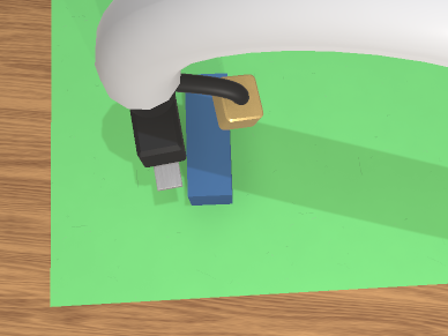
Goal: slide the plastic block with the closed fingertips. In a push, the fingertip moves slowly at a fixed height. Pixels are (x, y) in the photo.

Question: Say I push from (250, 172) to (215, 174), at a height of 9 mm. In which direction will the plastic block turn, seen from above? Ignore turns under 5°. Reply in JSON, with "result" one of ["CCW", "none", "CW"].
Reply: {"result": "CW"}
